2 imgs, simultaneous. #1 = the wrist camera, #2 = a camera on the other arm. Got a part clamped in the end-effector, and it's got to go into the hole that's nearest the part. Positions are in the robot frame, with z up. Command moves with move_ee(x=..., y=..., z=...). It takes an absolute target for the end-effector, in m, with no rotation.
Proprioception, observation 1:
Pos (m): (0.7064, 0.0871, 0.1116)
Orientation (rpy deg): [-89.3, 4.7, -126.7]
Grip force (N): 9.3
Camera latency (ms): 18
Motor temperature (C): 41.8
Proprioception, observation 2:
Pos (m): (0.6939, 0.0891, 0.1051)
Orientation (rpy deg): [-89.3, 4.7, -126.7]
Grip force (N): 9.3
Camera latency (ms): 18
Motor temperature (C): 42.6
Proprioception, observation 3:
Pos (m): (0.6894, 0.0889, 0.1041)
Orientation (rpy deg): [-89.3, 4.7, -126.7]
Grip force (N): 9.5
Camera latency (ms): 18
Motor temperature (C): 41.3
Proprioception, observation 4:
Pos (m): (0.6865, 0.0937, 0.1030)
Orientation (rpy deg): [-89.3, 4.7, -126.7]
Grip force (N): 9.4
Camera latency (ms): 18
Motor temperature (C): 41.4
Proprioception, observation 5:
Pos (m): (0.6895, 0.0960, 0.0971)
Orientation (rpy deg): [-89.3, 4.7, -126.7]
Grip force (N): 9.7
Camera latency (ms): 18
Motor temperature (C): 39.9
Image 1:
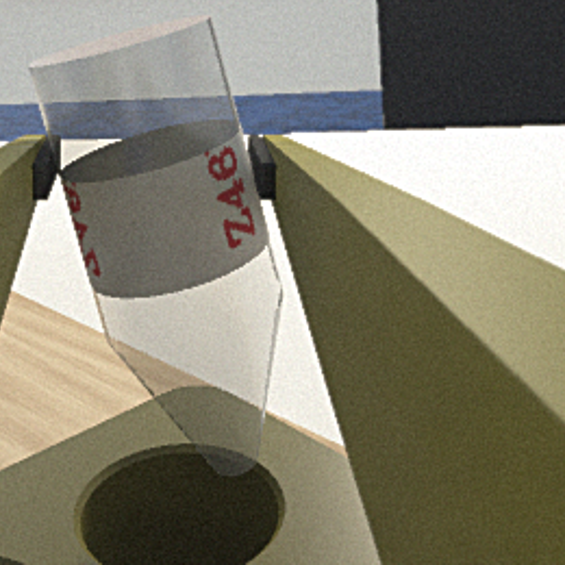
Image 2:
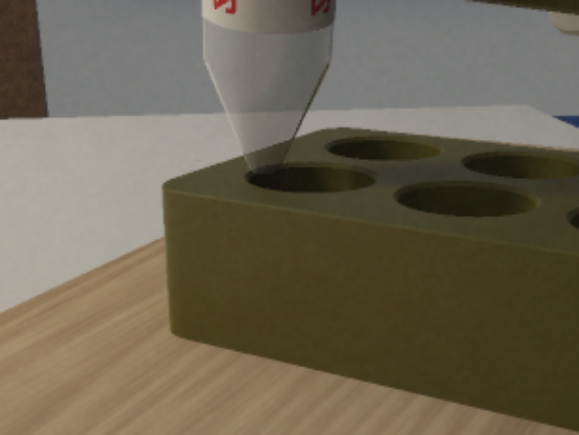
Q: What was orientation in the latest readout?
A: [-89.3, 4.7, -126.7]
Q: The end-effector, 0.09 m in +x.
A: move_ee(x=0.7795, y=0.0960, z=0.0971)
